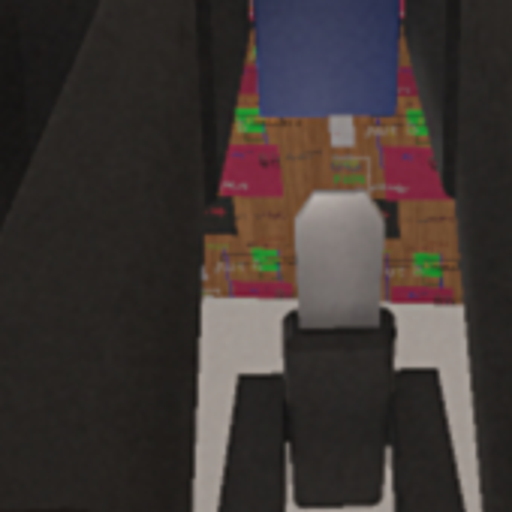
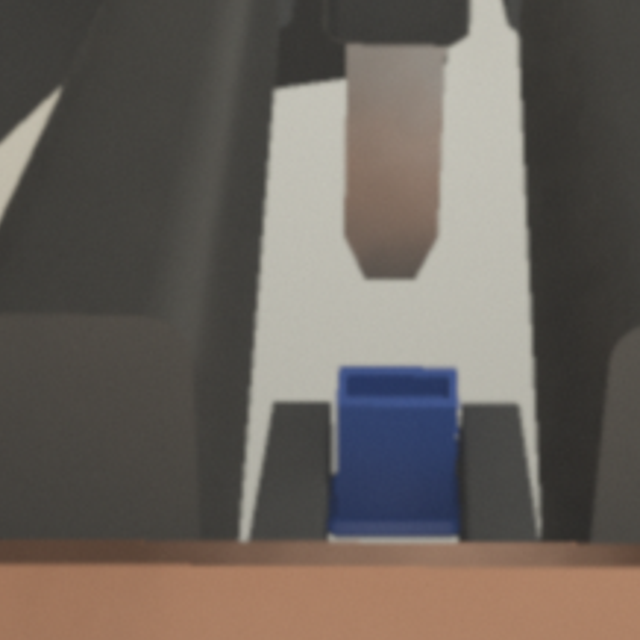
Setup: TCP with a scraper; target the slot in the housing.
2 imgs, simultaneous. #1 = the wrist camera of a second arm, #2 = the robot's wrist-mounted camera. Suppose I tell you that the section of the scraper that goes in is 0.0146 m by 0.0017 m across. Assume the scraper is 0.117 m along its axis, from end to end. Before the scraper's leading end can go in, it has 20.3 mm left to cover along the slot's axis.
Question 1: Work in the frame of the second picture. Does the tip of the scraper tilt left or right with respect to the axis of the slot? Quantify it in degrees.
0.0 degrees
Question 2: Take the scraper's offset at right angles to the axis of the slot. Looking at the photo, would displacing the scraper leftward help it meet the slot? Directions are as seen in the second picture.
No
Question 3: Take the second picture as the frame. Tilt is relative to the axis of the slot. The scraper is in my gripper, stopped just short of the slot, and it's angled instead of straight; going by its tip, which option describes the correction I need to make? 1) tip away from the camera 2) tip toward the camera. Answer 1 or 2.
1
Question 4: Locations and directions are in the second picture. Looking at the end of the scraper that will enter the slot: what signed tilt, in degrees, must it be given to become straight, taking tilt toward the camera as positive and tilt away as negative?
-7.3°
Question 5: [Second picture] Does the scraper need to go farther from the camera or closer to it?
Closer to the camera, by 2 mm.
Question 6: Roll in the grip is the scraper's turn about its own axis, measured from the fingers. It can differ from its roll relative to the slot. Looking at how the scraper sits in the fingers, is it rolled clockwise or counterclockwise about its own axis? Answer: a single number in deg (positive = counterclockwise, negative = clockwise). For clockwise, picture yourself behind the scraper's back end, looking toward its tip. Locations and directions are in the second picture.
0.0
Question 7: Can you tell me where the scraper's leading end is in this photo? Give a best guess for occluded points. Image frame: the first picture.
(339, 191)
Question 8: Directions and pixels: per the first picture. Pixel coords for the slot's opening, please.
(328, 100)
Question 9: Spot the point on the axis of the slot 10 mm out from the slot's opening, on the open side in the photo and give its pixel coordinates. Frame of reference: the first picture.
(328, 151)
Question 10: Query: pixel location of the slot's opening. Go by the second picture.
(397, 385)
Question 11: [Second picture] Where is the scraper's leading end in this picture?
(389, 278)
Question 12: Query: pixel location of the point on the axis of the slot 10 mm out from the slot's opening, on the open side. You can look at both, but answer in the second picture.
(399, 338)
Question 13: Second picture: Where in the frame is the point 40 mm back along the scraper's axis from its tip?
(396, 38)
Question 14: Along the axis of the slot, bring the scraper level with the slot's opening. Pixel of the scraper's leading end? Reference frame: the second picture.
(387, 376)
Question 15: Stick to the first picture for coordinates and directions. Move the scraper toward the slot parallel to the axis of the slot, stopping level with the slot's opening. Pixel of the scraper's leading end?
(339, 93)
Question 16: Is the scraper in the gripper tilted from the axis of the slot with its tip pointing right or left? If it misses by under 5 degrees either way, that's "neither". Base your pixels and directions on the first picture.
neither
